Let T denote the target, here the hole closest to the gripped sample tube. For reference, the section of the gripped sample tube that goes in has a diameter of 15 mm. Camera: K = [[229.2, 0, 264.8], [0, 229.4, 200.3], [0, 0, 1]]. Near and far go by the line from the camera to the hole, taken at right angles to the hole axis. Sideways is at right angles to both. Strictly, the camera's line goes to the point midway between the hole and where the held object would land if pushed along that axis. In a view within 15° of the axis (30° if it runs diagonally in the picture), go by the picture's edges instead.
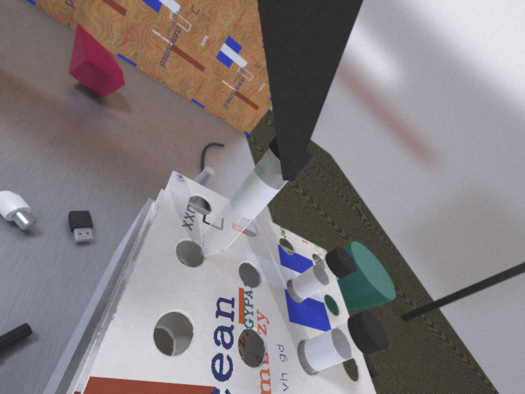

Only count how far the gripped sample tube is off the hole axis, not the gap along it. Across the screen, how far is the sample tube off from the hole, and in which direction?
6 mm to the right

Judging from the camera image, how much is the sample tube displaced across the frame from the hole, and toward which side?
6 mm toward the right

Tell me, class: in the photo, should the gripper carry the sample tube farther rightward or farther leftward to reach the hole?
It should carry it farther leftward.

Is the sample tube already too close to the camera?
No

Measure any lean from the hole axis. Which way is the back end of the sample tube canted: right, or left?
It's canted left.
